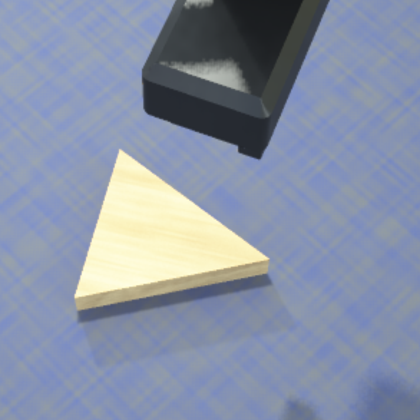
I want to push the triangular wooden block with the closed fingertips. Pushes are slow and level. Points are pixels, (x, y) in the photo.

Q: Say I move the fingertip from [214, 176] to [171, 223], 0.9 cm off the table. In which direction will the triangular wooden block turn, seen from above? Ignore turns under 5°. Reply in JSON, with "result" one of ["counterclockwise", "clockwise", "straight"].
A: {"result": "straight"}
